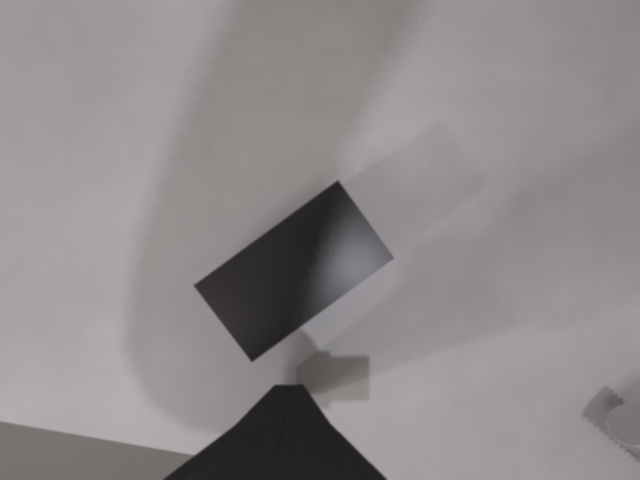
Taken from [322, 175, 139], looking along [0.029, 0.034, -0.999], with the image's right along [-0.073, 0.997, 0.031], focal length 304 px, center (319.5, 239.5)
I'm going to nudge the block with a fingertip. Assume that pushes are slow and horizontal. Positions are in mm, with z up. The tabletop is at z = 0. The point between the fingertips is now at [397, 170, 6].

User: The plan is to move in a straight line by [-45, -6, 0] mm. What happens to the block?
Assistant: It slides, and turns clockwise by about 20° (seen from above).
